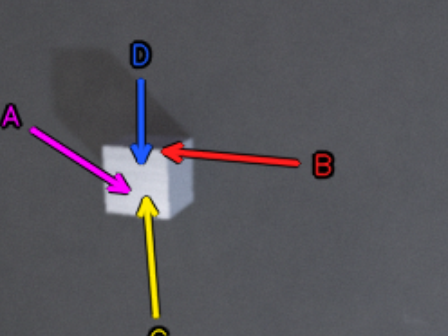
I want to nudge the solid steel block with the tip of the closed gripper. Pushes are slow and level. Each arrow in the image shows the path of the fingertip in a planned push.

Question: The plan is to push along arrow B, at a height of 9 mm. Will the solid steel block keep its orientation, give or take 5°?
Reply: No.
